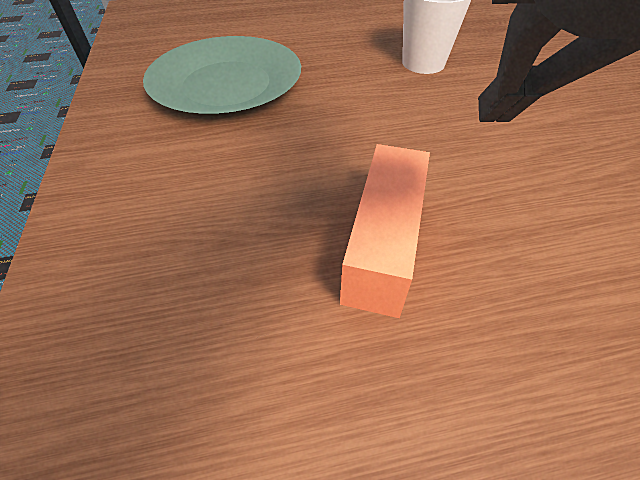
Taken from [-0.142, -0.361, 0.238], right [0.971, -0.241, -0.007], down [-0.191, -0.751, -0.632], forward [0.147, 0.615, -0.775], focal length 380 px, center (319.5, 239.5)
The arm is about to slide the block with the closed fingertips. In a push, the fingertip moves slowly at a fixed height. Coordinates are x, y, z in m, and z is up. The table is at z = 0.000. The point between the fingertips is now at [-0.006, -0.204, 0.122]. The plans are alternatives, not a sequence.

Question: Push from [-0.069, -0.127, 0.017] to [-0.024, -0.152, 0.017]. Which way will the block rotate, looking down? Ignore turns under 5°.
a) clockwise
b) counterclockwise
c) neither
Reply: a

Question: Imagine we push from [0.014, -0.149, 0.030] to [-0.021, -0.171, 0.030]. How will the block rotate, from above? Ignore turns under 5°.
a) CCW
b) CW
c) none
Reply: a

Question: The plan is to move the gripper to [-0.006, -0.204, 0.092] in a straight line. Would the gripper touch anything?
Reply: No.

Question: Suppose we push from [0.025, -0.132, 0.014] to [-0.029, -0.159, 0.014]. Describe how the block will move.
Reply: It slides, and turns counterclockwise by about 20° (seen from above).

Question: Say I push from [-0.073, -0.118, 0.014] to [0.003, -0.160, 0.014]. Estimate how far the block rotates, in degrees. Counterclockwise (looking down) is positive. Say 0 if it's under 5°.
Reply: -56

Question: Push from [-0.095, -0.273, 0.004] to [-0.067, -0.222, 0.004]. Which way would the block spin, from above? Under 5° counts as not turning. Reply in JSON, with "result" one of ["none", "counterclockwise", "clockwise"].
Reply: {"result": "none"}

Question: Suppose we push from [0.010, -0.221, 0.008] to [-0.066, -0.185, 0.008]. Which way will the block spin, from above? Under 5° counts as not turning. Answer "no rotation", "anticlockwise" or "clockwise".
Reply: clockwise

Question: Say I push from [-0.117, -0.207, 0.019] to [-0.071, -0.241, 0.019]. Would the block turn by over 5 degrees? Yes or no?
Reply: Yes
